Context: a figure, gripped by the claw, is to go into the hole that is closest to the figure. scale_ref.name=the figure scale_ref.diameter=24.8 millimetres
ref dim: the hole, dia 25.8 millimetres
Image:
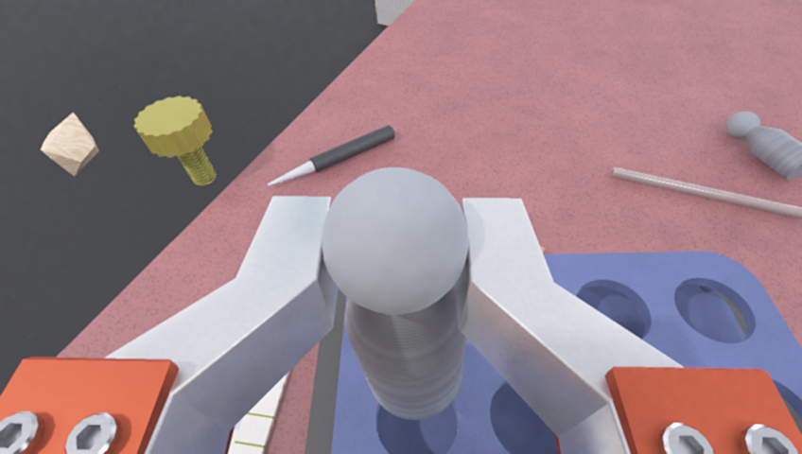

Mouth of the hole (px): x=416, y=418
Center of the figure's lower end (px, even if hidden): x=414, y=369
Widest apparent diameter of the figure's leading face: 90 px
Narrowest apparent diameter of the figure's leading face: 89 px
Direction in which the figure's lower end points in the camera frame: [0.08, 0.62, 0.78]
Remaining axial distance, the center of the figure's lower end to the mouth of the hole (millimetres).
Unclear from nearly end-on: about 22 to 37 mm. A side view would settle it.
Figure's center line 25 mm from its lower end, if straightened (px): x=413, y=330
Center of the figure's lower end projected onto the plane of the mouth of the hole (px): x=415, y=399
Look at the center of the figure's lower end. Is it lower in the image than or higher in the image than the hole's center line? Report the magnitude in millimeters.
5.4 mm higher
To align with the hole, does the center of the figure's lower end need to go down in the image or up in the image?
Down
